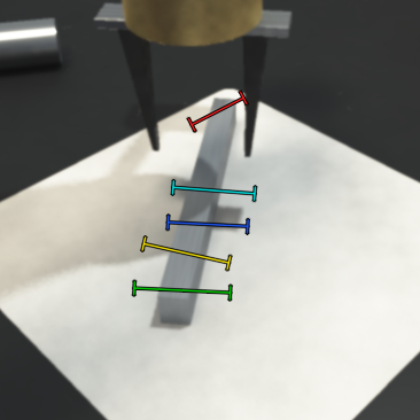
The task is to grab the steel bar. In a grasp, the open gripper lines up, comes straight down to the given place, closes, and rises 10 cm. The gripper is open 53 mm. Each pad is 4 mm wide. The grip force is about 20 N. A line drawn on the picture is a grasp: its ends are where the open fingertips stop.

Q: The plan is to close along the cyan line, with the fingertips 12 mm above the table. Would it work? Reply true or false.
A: true
